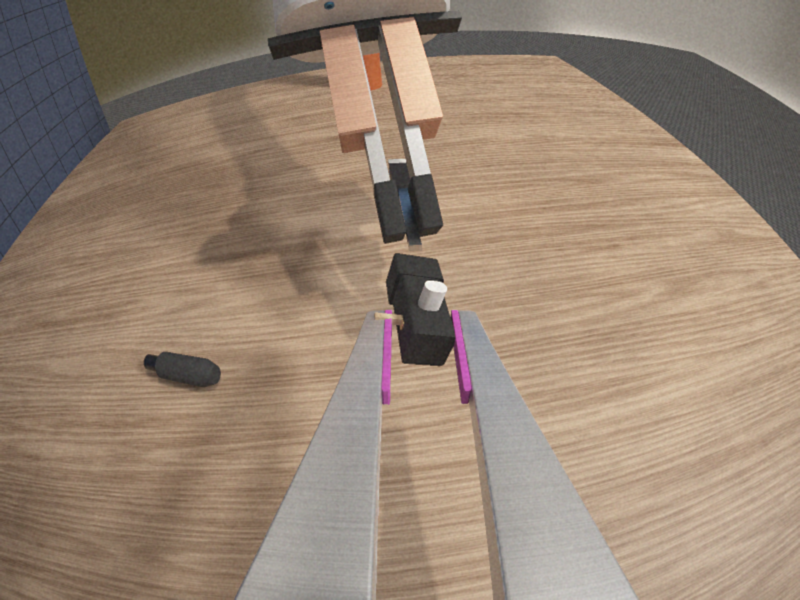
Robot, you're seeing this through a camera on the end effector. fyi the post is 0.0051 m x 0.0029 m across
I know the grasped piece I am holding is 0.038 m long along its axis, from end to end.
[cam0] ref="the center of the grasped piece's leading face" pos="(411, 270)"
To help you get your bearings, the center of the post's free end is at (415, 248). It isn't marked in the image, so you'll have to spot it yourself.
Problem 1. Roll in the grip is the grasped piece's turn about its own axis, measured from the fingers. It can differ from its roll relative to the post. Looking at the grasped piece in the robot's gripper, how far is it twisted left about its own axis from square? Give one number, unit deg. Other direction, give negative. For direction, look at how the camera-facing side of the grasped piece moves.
-15

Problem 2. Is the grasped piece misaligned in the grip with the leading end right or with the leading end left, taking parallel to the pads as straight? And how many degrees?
left, 7°

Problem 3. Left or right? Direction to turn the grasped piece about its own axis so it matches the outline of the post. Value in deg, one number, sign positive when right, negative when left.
-15

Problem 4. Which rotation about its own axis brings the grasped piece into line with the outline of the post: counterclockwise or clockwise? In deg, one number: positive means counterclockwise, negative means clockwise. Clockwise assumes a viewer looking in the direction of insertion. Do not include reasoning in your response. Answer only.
15

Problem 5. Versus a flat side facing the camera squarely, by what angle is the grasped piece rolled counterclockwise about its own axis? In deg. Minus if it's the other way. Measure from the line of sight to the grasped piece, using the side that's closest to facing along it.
-25

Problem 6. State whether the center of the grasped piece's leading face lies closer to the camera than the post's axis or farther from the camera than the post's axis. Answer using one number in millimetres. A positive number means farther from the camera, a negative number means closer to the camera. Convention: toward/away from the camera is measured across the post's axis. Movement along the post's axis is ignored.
-2.6

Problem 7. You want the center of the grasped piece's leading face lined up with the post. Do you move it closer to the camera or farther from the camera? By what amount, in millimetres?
farther, 2.6 mm
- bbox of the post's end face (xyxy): [409, 244, 422, 251]
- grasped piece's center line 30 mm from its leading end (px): (424, 331)
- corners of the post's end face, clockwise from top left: (409, 245), (422, 244), (421, 250), (409, 251)
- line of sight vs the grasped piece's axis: 39°
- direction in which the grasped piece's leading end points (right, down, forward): [-0.11, -0.67, 0.74]
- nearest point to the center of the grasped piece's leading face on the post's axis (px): (421, 274)
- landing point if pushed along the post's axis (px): (406, 244)
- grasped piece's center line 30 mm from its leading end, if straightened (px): (422, 330)
